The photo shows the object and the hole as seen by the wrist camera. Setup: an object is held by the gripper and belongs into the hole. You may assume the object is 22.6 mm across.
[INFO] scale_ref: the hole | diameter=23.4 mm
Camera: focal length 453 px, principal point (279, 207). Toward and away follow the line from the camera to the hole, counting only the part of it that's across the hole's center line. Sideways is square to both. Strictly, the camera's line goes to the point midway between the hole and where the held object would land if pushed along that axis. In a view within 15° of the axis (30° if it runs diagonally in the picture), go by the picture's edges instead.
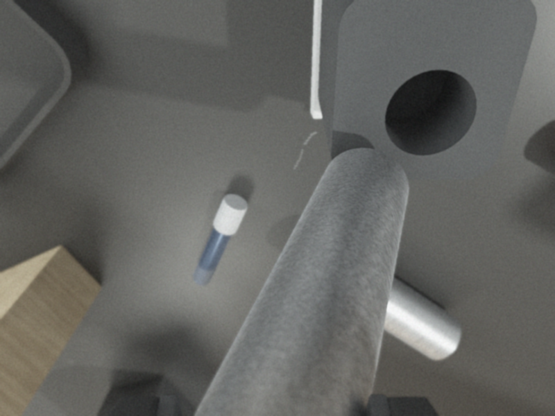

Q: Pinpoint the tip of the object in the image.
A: (364, 187)
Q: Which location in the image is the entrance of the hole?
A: (430, 114)
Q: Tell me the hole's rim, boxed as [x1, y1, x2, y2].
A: [384, 69, 476, 155]
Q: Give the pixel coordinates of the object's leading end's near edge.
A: (347, 150)
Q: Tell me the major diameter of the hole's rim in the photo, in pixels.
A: 97 px
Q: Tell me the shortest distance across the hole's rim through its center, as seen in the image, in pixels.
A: 80 px
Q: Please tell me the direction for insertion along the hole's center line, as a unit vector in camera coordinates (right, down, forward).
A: [-0.01, -0.55, 0.84]
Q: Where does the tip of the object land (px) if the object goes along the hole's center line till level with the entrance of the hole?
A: (360, 173)
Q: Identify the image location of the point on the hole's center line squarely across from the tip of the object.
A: (439, 126)
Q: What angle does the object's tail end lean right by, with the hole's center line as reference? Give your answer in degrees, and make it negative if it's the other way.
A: -15
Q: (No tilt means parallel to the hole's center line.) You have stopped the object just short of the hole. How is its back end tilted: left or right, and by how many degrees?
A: Left, 15°
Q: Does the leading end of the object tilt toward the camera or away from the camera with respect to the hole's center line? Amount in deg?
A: away, 11°
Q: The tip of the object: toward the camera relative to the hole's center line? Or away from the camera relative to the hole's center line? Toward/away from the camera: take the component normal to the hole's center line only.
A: away
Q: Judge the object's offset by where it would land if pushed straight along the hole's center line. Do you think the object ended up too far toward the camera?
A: No
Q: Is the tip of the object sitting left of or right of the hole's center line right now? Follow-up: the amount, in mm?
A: left, 23 mm
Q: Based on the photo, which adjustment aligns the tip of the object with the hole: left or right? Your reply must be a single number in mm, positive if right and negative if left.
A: 23
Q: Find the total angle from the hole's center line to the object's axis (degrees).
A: 19°
